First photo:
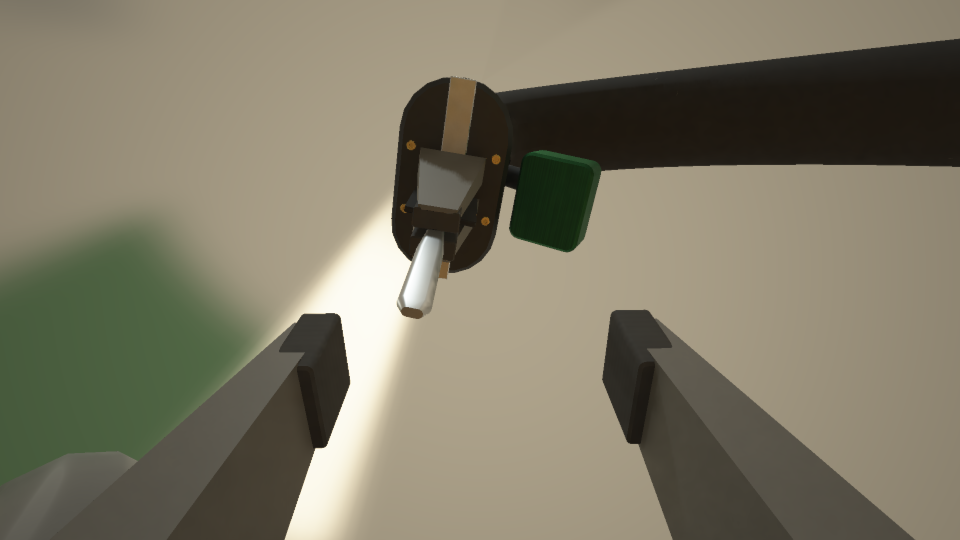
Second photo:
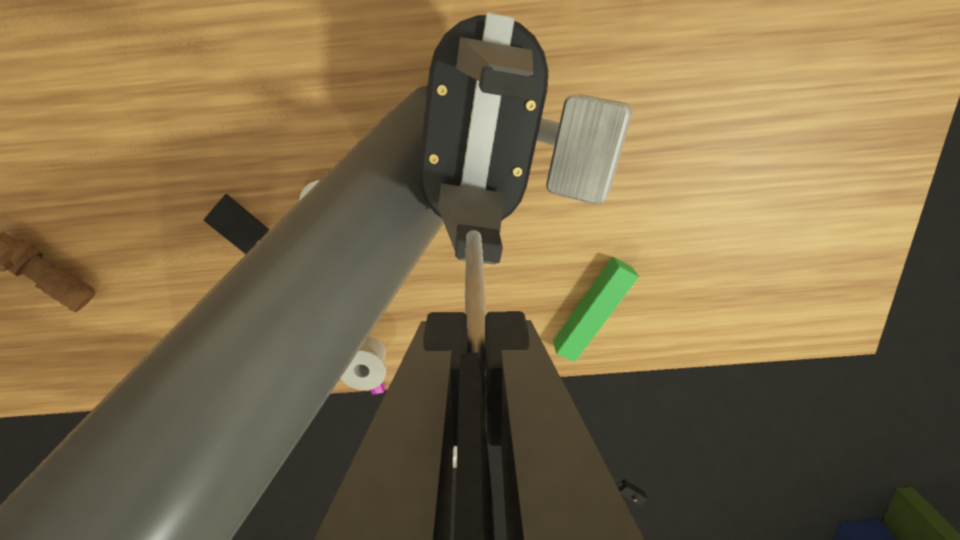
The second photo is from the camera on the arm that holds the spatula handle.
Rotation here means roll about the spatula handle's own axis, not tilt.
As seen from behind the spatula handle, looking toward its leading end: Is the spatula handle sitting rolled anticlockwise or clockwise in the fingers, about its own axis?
Anticlockwise
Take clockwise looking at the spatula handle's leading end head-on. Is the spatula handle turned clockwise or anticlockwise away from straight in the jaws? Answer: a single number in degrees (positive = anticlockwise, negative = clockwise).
-4
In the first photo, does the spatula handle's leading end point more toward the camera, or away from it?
Toward
